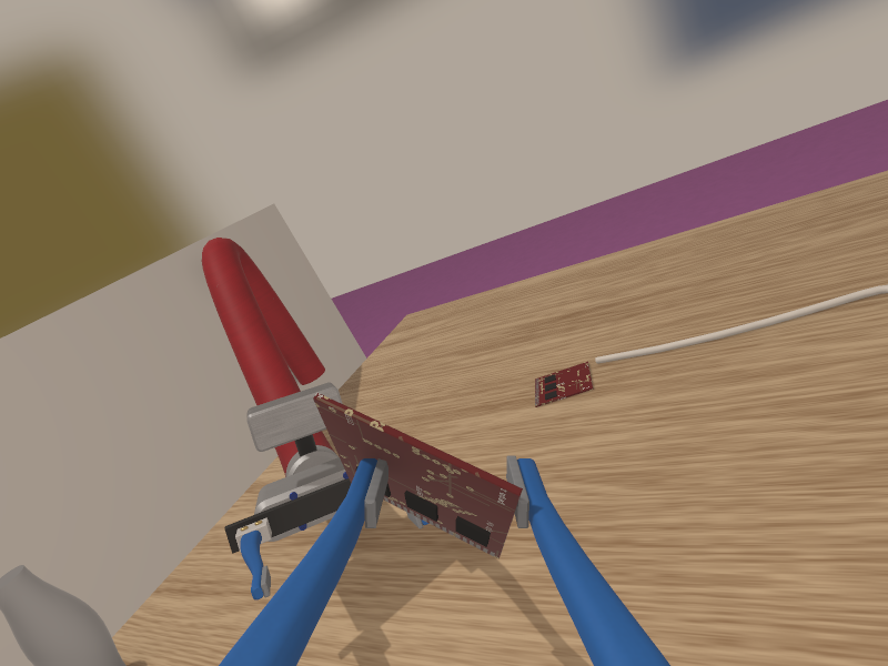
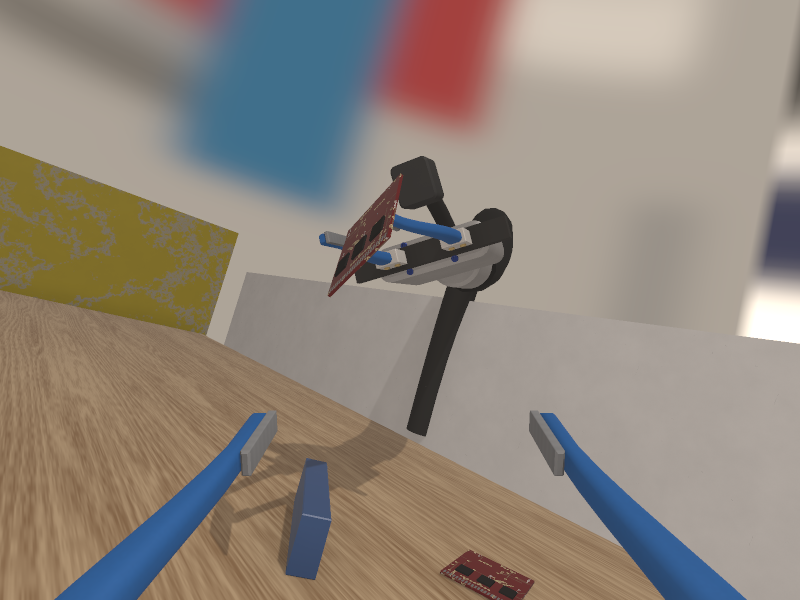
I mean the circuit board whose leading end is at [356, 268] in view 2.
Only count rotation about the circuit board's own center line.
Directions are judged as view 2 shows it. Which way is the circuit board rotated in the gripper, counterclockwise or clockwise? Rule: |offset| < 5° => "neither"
counterclockwise
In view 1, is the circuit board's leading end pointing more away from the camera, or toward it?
away
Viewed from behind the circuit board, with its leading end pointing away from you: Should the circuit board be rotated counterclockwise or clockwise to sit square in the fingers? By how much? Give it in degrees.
counterclockwise, 26°
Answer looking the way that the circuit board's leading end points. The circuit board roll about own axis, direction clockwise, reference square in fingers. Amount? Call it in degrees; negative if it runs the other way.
+26
